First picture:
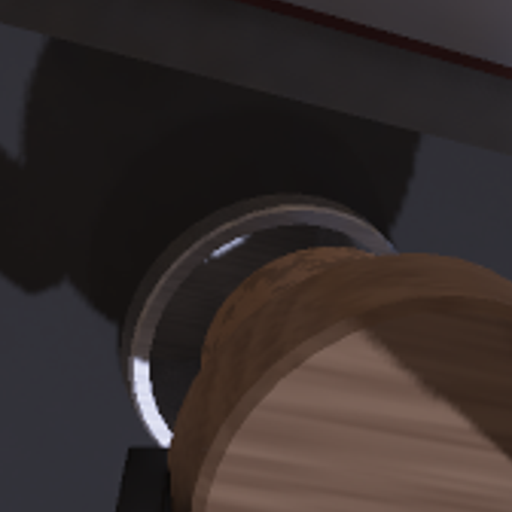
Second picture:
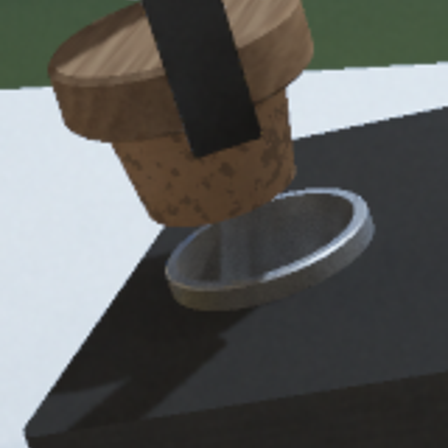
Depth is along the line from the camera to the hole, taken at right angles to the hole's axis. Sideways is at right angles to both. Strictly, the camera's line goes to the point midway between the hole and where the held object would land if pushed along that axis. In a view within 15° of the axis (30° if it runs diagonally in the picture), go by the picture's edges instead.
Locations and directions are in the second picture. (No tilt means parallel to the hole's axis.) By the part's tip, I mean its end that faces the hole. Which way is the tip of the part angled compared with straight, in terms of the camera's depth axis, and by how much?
Away from the camera, 3.3°
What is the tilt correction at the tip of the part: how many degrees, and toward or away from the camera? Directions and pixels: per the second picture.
3.3° toward the camera
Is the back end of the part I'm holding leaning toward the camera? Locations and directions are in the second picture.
Yes.
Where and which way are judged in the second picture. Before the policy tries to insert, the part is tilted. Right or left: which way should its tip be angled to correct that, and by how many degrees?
Right, 1.8 degrees
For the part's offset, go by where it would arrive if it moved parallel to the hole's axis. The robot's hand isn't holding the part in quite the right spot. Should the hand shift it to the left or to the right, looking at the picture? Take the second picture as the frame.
It should shift it to the right.
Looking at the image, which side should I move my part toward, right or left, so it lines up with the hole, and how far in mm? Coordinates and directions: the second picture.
Right, 4.3 mm
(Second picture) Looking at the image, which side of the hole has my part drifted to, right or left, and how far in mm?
Left, 4.3 mm
